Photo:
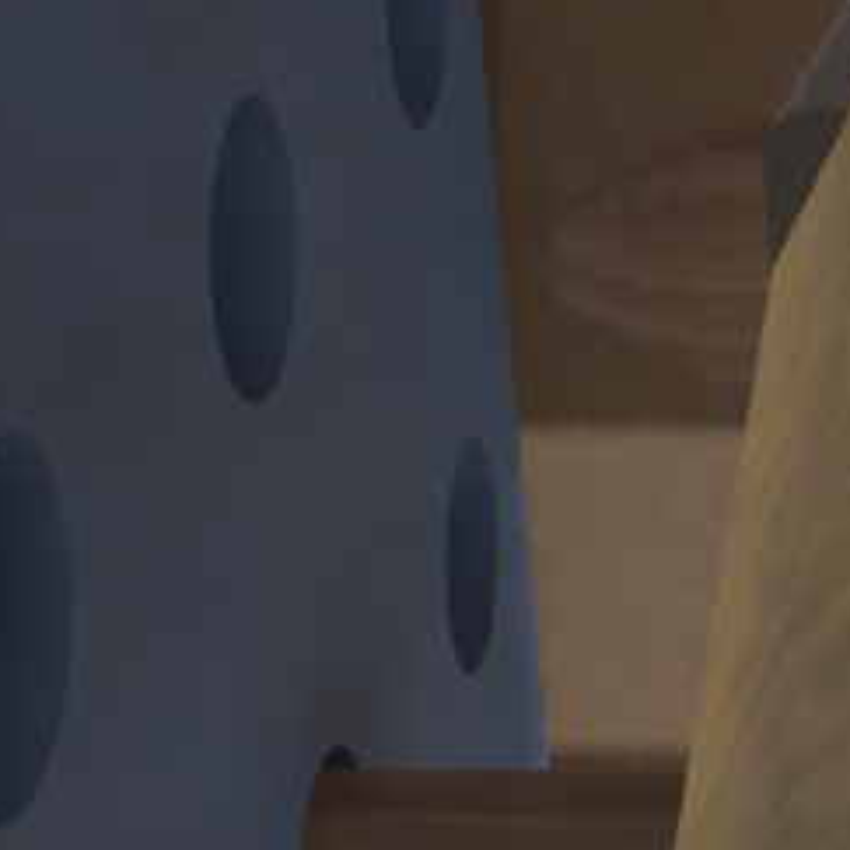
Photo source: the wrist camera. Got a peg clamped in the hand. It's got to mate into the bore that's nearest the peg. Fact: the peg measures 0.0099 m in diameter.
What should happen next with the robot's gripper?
It's lined up and straight, so slide it straight in.
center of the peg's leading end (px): (559, 248)
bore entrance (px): (255, 248)
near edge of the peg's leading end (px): (549, 248)
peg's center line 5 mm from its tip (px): (691, 248)
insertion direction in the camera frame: [-1.00, 0.00, 0.04]
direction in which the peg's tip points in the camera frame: [-1.00, 0.00, 0.05]
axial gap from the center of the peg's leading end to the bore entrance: 12 mm
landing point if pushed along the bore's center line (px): (255, 249)
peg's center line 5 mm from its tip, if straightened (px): (692, 248)
